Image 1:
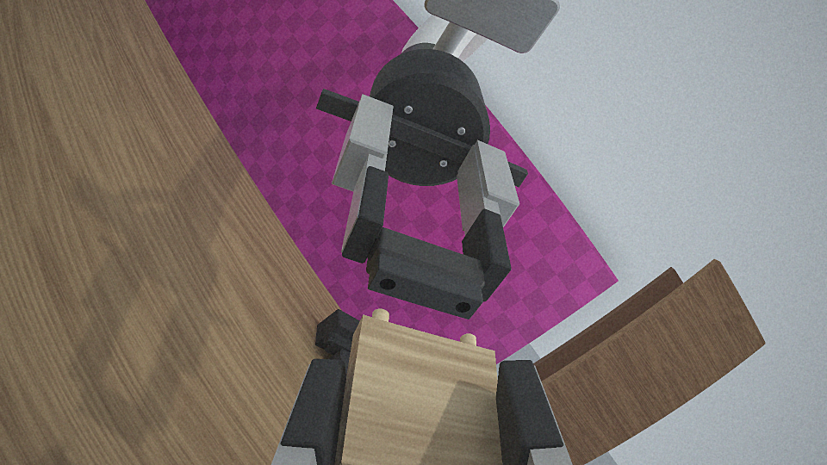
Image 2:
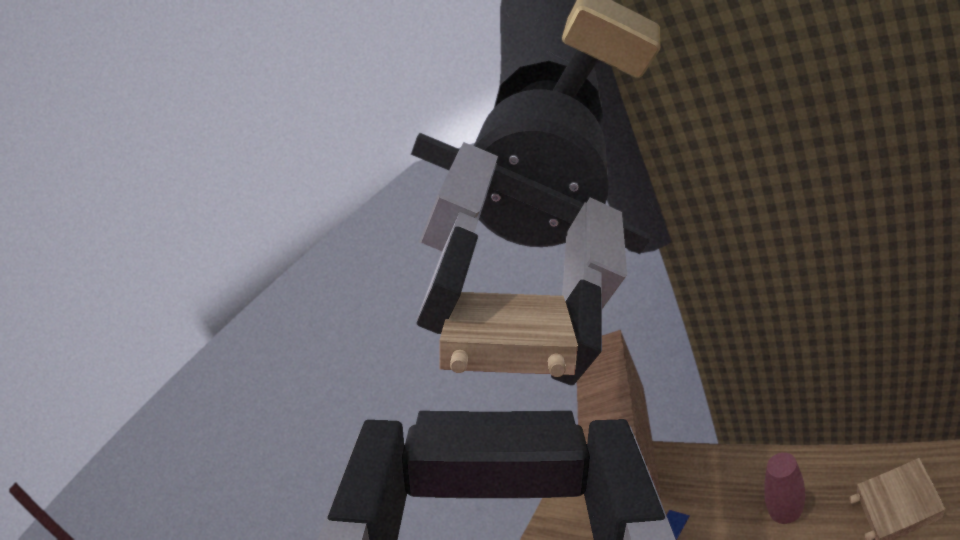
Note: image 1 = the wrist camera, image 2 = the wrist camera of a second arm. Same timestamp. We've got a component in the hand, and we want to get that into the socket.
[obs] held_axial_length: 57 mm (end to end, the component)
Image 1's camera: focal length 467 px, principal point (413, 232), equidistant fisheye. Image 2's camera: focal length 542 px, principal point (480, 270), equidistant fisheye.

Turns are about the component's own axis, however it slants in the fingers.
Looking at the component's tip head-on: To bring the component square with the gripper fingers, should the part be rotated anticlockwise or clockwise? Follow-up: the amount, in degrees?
clockwise, 22°
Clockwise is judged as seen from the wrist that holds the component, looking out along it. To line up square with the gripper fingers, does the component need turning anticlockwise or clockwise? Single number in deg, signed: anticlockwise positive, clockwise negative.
22
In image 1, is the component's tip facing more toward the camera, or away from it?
away
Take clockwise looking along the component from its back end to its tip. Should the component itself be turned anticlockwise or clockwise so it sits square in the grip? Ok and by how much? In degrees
anticlockwise, 22°
